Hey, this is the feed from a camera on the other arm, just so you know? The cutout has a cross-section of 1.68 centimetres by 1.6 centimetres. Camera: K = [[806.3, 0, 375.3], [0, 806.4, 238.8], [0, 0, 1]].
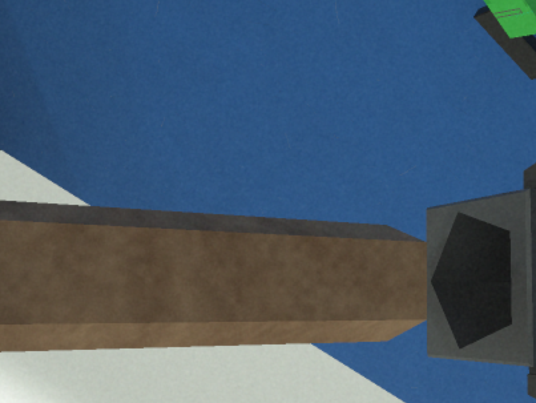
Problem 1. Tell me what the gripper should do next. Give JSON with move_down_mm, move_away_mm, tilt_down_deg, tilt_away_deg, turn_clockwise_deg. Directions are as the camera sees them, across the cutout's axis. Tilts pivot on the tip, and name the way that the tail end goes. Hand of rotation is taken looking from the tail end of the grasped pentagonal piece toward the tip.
{"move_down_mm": -0.5, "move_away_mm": -5.6, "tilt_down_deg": 0, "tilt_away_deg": 2, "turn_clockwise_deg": 0}
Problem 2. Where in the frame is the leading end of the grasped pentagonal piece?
(397, 282)
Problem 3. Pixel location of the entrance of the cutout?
(472, 279)
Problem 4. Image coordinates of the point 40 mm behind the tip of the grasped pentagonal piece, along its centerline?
(44, 275)
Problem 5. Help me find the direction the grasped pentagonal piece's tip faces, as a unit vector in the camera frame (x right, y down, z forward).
[0.84, 0.04, 0.53]
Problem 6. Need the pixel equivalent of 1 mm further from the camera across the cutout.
5.1
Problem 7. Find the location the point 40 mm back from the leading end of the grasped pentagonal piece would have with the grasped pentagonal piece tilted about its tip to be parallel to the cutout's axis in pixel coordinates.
(41, 277)
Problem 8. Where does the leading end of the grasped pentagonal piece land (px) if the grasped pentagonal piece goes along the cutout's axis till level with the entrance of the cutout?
(445, 282)
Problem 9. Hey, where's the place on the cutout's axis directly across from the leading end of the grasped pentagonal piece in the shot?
(422, 278)
